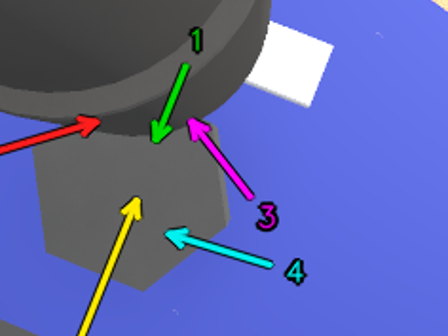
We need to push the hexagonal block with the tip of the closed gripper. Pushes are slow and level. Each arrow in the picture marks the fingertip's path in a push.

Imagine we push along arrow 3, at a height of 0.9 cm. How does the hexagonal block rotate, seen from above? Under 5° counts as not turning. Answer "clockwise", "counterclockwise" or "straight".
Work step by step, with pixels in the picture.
The push goes from (250, 196) to (191, 121).
In the picture, it goes mostly up.
The center of mass is at (137, 185). Projected to the push's height, it's at (142, 184).
The push's line passes right of the center of mass.
Pushing up, right of the center of mass, turns it counterclockwise.
Answer: counterclockwise
